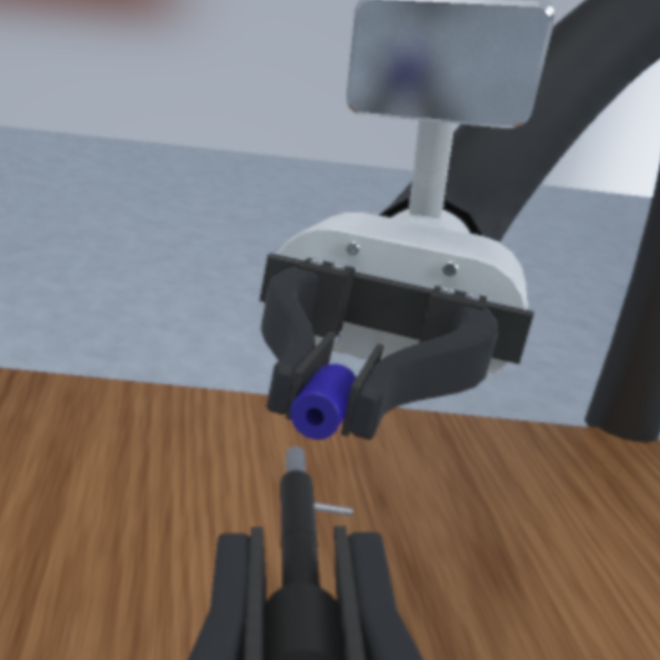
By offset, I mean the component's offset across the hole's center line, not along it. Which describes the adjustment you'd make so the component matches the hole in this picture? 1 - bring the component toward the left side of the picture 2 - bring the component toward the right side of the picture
1
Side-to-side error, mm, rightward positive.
0.7 mm
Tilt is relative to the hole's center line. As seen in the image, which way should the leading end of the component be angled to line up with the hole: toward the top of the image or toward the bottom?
bottom
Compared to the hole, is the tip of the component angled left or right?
Left.
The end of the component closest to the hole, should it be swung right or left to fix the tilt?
It should be swung right.
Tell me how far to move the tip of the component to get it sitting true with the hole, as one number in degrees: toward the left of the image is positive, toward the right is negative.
-16°
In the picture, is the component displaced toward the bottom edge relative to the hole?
Yes
